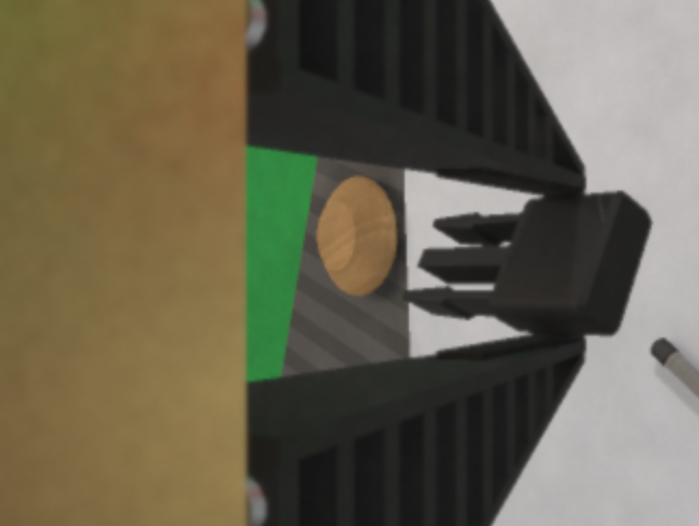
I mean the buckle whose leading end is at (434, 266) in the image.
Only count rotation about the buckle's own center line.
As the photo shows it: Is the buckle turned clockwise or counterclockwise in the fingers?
clockwise

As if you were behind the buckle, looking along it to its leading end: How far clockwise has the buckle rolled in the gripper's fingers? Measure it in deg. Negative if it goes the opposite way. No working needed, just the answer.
26

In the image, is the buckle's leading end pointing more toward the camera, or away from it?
away

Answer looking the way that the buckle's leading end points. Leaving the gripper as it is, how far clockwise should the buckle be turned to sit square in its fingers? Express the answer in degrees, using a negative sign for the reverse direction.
-26
